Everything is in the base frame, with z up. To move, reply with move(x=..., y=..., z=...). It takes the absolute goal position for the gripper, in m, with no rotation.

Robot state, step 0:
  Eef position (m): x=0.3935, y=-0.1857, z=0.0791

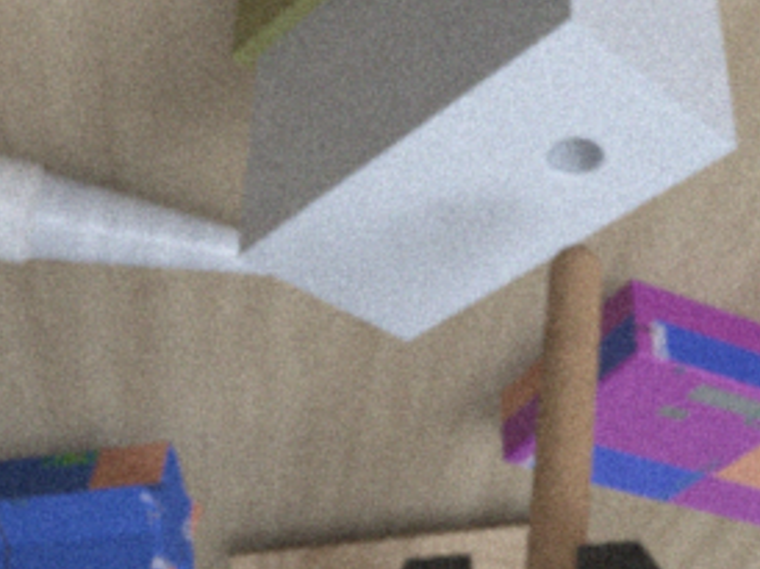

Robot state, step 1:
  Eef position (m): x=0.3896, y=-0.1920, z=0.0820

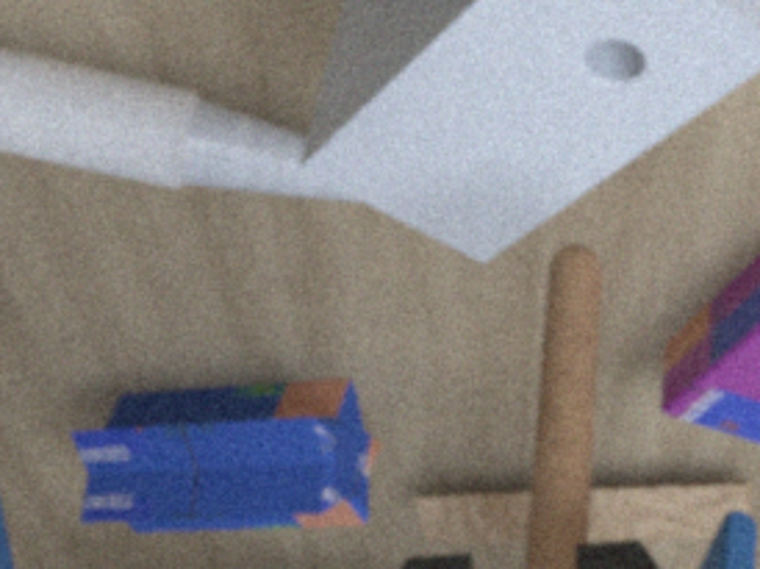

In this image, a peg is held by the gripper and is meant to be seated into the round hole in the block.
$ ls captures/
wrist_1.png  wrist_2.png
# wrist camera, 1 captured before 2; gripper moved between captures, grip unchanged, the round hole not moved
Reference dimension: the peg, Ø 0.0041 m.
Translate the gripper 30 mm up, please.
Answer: move(x=0.3896, y=-0.1920, z=0.1120)

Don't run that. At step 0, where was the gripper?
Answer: x=0.3935, y=-0.1857, z=0.0791
